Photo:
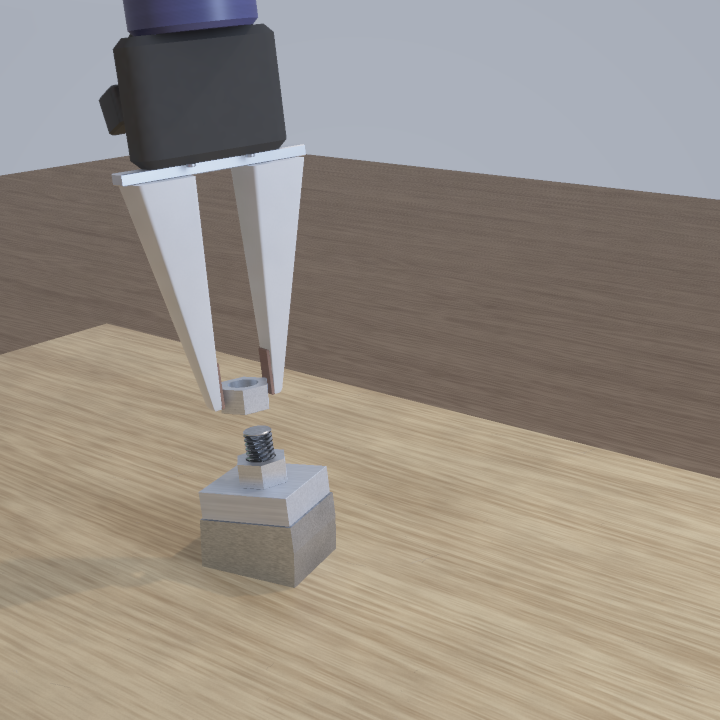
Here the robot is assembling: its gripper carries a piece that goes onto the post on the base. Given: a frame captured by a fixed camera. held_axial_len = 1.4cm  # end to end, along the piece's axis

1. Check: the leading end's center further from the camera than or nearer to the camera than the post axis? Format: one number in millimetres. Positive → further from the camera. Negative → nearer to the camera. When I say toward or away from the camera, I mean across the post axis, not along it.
4.8
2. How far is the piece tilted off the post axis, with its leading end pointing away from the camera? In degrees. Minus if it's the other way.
-1
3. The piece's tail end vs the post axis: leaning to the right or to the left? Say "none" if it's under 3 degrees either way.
none
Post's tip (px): x=256, y=429
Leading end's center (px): x=245, y=407
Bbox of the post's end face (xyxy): [243, 425, 270, 434]
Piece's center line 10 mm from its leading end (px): x=243, y=389
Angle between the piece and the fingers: 2 degrees
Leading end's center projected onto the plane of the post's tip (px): x=248, y=428
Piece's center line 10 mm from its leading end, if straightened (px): x=243, y=390
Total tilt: 2 degrees
